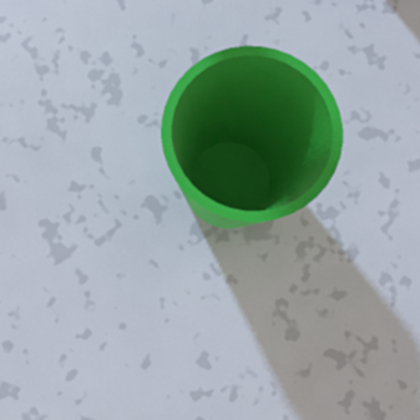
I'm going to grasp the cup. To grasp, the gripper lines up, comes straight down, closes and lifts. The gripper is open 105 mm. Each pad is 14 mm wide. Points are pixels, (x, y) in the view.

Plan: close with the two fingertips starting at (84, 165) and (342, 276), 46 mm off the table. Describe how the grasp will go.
It slips out as the fingers close.
